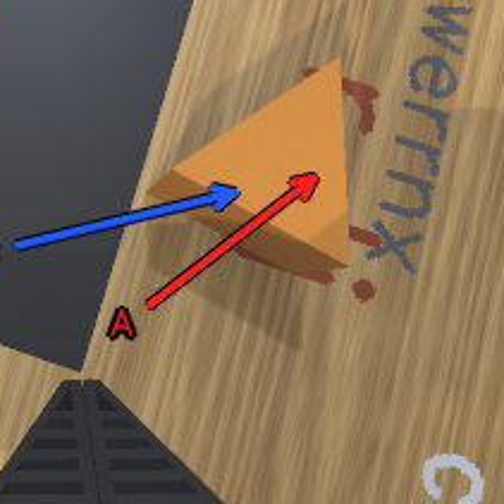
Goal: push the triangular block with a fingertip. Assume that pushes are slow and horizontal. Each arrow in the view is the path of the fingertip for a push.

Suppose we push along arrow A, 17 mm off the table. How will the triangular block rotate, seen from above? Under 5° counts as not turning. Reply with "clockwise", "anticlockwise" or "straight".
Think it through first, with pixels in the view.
The push goes from (150, 304) to (313, 178).
In the view, it goes mostly right.
The center of mass is at (262, 175).
The push's line passes below the center of mass.
Pushing right, below the center of mass, turns it counterclockwise.
Answer: anticlockwise
